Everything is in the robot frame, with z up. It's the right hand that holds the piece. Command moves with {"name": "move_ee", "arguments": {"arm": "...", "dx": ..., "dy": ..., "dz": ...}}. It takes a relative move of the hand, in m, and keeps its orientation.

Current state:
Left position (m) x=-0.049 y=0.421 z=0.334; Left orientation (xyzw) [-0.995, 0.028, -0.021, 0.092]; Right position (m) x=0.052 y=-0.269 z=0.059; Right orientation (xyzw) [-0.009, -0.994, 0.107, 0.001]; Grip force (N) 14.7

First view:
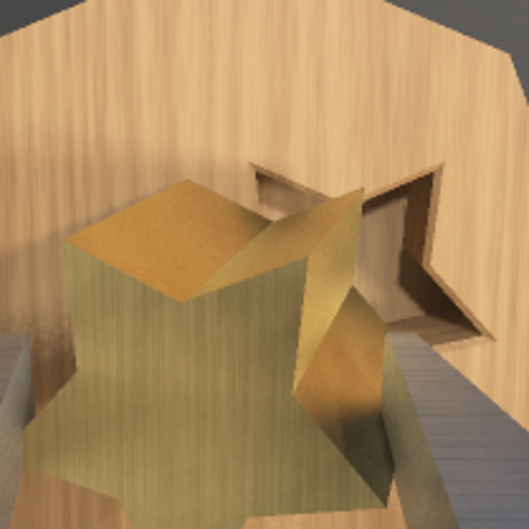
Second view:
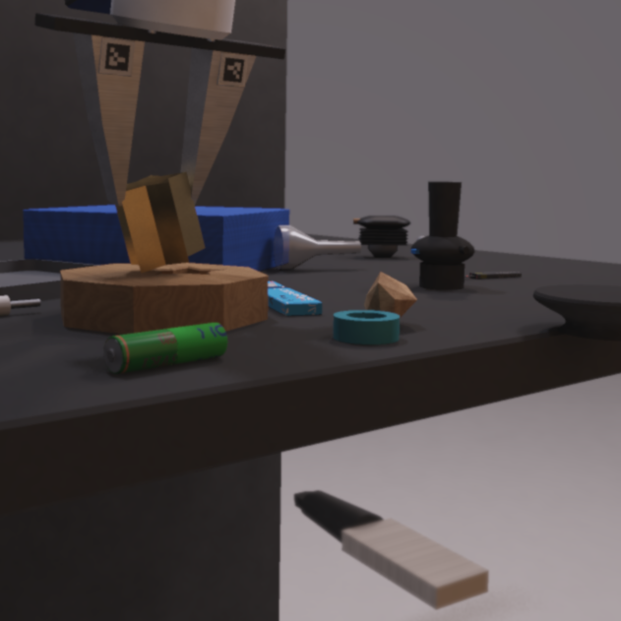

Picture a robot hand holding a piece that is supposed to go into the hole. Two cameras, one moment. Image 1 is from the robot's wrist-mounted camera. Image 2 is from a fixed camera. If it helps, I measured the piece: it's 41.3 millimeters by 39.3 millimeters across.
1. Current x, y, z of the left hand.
x=-0.049 y=0.421 z=0.334

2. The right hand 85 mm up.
{"name": "move_ee", "arguments": {"arm": "right", "dx": 0.000, "dy": 0.000, "dz": 0.085}}
